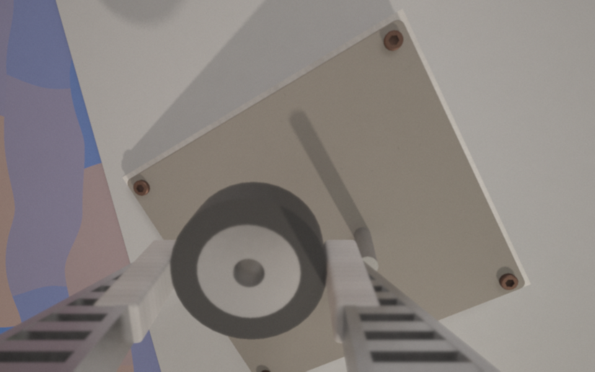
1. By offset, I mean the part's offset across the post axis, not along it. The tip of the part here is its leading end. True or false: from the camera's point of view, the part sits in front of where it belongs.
True
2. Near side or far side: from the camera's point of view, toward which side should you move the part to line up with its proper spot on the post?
Far side
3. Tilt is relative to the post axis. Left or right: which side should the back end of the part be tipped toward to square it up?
Left
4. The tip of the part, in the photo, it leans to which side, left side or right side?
left
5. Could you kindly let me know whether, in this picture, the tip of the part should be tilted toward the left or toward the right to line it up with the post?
The tip should be tilted toward the right.
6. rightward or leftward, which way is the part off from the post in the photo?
leftward
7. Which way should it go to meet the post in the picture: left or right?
Right
